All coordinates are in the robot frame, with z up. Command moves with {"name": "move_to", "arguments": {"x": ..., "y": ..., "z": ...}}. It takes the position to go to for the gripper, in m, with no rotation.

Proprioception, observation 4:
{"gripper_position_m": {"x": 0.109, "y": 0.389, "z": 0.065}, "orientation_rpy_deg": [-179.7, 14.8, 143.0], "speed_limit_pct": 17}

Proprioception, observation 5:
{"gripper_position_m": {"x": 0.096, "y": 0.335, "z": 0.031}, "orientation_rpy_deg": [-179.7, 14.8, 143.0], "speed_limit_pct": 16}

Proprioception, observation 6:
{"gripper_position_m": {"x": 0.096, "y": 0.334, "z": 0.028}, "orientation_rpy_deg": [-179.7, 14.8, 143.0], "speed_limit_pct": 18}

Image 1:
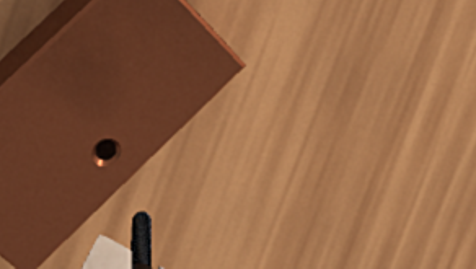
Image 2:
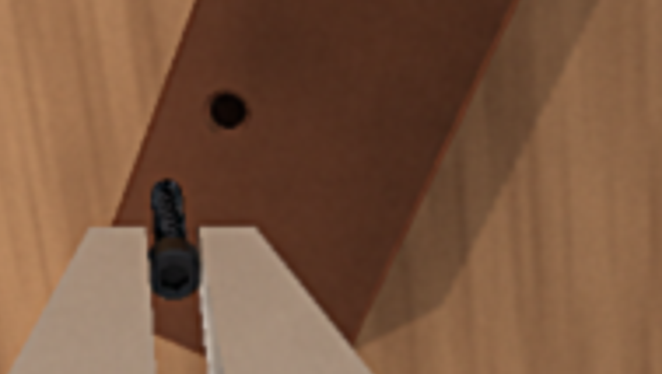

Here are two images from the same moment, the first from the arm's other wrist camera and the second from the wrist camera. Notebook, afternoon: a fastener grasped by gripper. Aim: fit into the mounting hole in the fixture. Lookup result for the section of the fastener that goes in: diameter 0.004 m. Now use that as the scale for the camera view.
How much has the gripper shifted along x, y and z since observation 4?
{"x": -0.013, "y": -0.055, "z": -0.037}
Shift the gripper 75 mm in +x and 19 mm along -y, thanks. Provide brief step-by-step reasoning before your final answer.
Now at {"x": 0.096, "y": 0.334, "z": 0.028}
Move by {"x": 0.075, "y": -0.019, "z": 0.000}
x: 0.096 + 0.075 = 0.171
y: 0.334 - 0.019 = 0.315
z: 0.028 + 0.000 = 0.028
=> {"name": "move_to", "arguments": {"x": 0.171, "y": 0.315, "z": 0.028}}
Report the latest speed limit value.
18%
